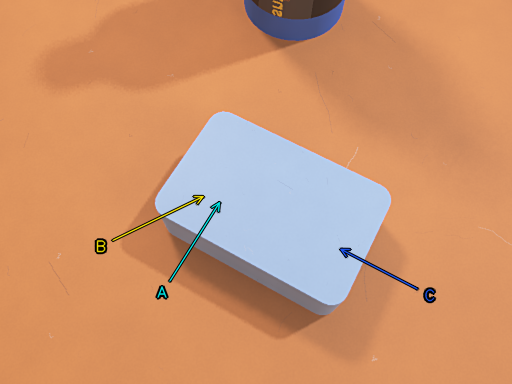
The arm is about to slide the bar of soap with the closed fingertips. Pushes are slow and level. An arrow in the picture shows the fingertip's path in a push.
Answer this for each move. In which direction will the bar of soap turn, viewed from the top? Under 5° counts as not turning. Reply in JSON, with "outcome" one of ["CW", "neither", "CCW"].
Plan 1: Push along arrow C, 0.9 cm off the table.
{"outcome": "neither"}
